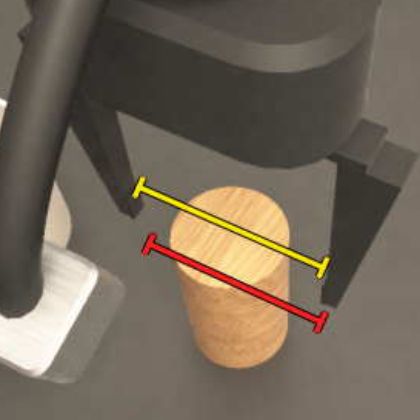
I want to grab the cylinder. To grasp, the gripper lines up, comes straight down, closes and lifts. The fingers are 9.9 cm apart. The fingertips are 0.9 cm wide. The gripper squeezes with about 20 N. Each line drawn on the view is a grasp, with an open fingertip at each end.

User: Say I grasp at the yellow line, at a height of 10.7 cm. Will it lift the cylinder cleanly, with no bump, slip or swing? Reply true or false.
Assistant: false
